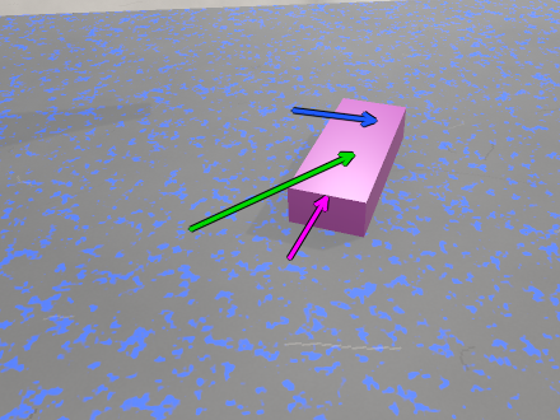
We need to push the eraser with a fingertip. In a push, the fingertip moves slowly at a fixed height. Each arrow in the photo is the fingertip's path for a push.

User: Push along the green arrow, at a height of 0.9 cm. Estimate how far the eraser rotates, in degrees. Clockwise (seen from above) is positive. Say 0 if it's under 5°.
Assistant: -30
